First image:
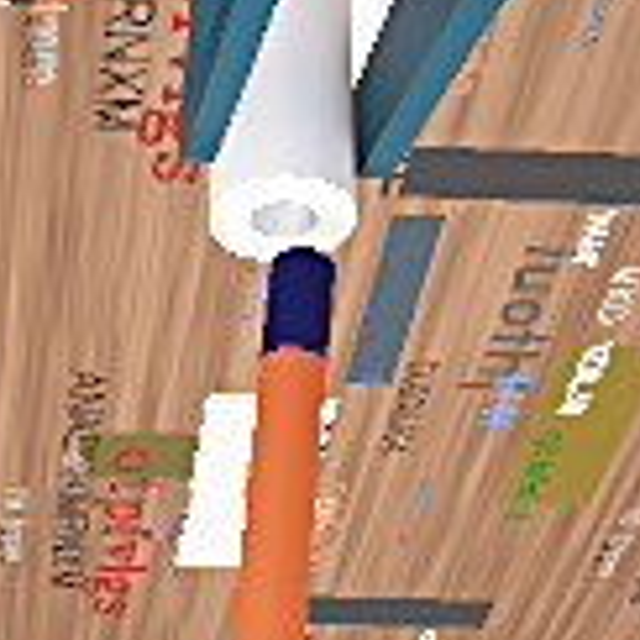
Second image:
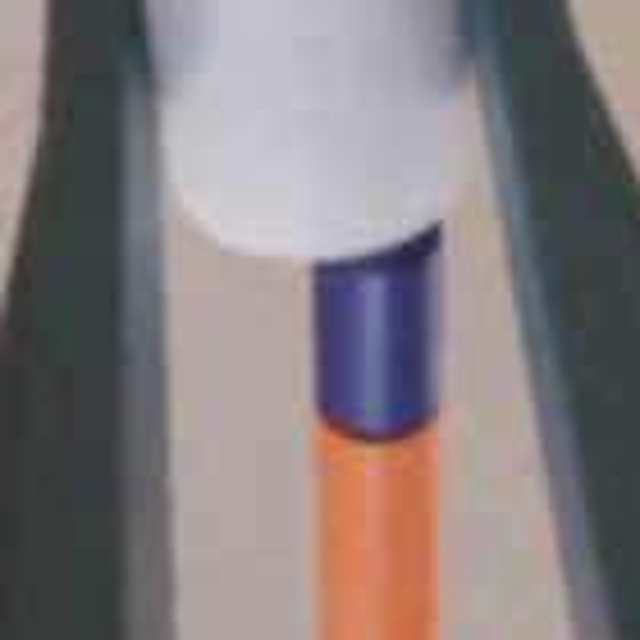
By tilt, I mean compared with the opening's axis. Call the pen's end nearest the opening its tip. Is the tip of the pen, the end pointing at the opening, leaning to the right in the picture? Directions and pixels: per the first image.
Yes
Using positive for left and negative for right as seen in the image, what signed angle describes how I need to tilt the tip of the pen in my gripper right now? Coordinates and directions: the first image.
5°
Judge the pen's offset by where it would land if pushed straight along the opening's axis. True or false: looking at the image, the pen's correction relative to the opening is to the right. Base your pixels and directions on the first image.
False
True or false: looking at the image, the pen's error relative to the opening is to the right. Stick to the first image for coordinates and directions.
True
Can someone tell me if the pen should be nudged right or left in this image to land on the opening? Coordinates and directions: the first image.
It should be nudged left.
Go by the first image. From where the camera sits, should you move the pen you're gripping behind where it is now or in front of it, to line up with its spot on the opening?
In front
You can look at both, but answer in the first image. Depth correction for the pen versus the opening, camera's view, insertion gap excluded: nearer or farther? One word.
nearer
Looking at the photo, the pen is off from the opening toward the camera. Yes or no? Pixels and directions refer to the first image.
No
